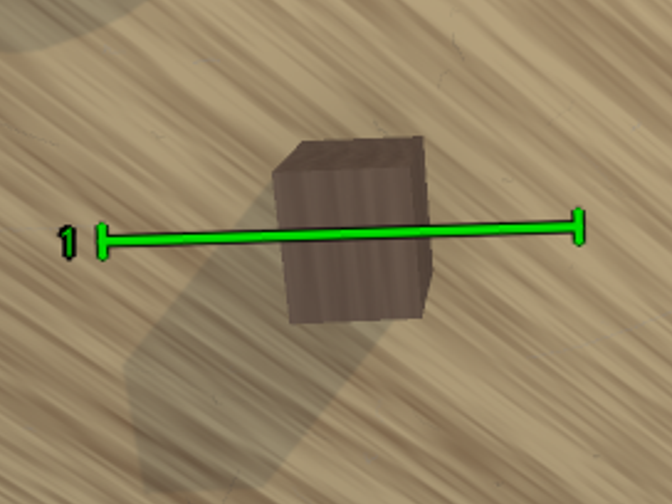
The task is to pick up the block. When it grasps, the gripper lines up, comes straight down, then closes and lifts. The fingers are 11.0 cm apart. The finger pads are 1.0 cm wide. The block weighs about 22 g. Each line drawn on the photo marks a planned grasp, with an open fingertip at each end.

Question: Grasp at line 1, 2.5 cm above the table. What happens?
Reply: It's held firmly, and lifts cleanly.
